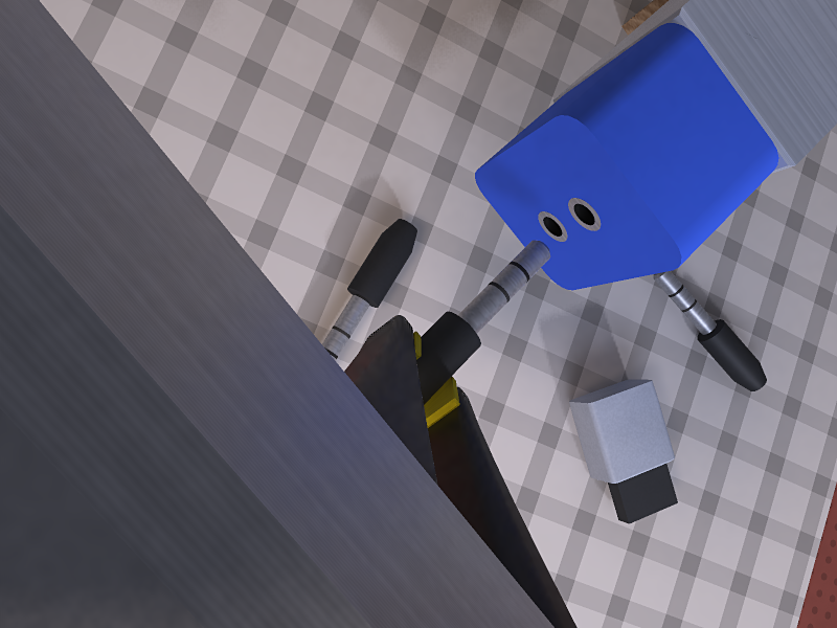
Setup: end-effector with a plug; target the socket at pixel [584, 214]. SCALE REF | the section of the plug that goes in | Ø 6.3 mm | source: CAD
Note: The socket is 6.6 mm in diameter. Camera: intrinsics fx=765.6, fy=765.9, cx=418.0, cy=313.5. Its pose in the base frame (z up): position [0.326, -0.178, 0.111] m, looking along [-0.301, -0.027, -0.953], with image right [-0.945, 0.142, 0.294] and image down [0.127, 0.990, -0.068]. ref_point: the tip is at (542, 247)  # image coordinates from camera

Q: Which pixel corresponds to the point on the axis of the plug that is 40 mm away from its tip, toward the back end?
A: (434, 358)
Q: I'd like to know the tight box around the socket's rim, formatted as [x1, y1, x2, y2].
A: [573, 203, 595, 225]
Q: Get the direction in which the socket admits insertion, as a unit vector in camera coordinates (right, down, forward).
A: [0.71, -0.65, 0.27]
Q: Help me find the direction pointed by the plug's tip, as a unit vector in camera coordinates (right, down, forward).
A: [0.68, -0.67, 0.29]
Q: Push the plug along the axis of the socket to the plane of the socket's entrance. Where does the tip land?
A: (571, 221)
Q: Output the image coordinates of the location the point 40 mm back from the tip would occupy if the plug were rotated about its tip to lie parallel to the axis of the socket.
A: (428, 354)
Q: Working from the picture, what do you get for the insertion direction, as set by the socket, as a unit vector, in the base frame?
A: [-0.84, -0.55, 0.00]
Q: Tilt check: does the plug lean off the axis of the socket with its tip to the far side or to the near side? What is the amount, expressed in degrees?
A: far side, 2°
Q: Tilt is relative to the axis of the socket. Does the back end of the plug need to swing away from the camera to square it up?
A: Yes
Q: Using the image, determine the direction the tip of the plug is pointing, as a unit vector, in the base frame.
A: [-0.82, -0.58, -0.04]
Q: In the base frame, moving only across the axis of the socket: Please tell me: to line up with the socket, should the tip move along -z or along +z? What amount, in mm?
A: +z, 7.1 mm
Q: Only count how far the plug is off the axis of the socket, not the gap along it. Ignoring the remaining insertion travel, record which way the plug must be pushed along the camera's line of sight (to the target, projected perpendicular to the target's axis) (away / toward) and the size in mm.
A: Toward, 7.0 mm
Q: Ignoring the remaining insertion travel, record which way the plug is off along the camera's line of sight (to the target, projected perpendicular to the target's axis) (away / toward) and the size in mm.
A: Away, 7.0 mm
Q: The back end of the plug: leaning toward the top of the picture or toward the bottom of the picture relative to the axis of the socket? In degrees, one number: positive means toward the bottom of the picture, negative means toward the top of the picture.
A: 2
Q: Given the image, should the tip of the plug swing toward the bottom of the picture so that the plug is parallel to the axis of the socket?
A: yes
